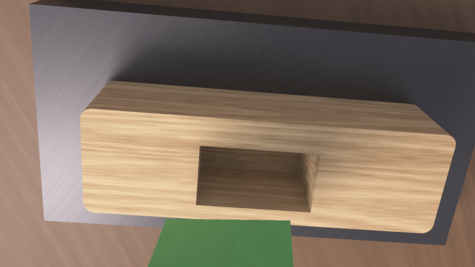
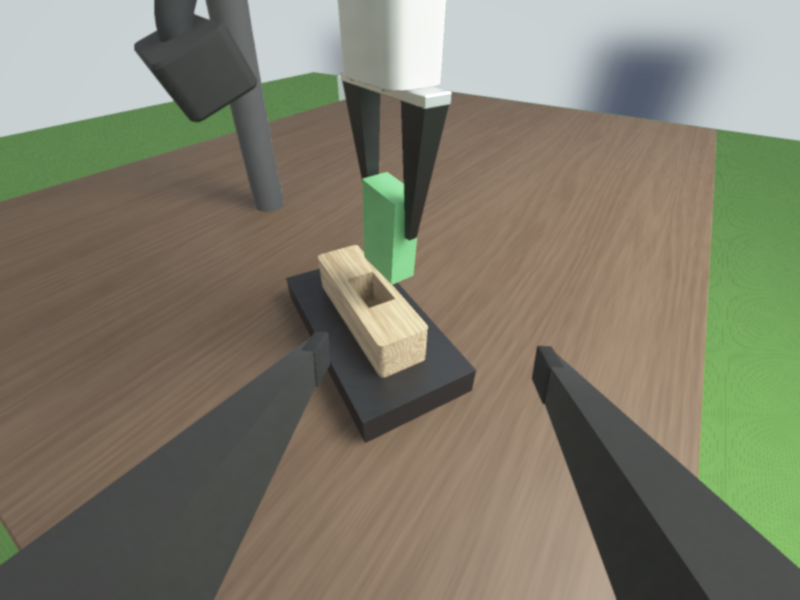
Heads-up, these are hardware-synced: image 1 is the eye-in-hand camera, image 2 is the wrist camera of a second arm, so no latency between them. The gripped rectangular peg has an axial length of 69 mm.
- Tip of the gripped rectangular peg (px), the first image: (228, 246)
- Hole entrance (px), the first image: (256, 180)
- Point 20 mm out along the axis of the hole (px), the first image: (260, 207)
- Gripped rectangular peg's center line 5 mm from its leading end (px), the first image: (227, 255)
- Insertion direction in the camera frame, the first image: [-0.02, -0.37, 0.93]
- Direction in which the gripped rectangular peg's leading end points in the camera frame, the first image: [0.07, -0.37, 0.93]
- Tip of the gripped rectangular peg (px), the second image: (387, 265)
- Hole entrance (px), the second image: (370, 288)
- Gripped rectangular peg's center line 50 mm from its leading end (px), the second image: (390, 212)
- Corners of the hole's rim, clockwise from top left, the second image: (347, 279), (372, 271), (395, 298), (368, 308)
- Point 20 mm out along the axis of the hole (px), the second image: (369, 269)
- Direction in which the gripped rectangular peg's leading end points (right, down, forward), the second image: [-0.05, 0.71, 0.70]
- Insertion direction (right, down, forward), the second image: [0.00, 0.77, 0.64]
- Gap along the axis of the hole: 26.2 mm
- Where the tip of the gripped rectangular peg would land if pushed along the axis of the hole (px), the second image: (388, 290)
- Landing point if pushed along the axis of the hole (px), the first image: (228, 206)
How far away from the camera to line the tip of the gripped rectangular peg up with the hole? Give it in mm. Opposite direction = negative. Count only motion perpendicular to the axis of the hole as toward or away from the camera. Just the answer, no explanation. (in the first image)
-10.4
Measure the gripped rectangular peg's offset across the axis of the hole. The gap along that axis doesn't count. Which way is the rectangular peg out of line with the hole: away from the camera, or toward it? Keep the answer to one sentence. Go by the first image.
It is out of line away from the camera.
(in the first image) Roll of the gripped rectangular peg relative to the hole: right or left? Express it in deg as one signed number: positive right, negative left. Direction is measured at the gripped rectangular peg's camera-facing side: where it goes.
-7
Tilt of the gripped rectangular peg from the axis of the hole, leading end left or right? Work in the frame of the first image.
Right
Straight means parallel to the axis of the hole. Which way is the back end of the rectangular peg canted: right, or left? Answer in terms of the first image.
It's canted left.
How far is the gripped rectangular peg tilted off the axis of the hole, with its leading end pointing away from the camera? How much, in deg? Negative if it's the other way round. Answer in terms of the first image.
1
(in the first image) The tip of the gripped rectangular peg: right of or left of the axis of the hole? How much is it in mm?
Left, 11.6 mm
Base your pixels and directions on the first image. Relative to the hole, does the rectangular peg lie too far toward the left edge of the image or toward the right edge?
It lies too far toward the left edge.
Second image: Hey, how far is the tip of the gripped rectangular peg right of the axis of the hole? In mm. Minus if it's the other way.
15.1
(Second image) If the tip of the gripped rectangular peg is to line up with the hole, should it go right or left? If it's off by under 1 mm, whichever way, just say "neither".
Left
